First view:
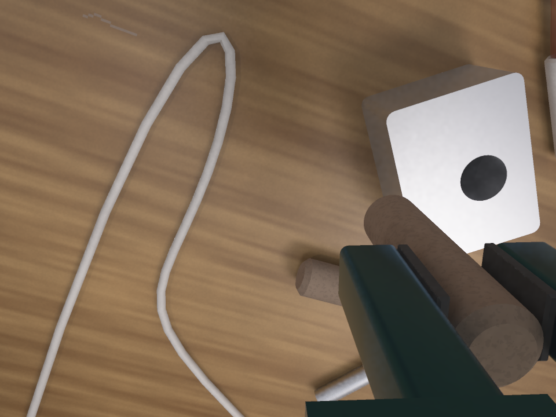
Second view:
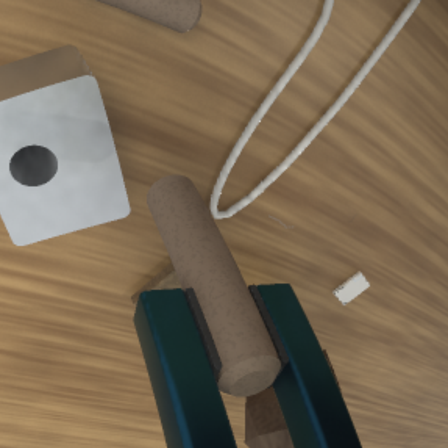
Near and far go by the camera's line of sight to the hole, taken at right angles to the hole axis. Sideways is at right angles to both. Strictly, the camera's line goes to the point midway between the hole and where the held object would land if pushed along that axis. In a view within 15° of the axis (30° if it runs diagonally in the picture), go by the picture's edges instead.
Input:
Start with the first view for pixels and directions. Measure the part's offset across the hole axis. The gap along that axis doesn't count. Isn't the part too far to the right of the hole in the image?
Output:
No
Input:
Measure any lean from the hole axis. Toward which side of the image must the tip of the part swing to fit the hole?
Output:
Left
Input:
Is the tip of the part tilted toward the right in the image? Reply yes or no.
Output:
yes
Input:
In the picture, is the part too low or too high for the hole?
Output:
It's too low in the picture.
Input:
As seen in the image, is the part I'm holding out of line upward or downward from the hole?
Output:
downward
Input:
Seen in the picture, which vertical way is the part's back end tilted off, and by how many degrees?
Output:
Up, 4°
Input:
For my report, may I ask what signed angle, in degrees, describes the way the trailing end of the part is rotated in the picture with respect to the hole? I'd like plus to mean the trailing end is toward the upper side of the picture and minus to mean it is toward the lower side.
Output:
+4°
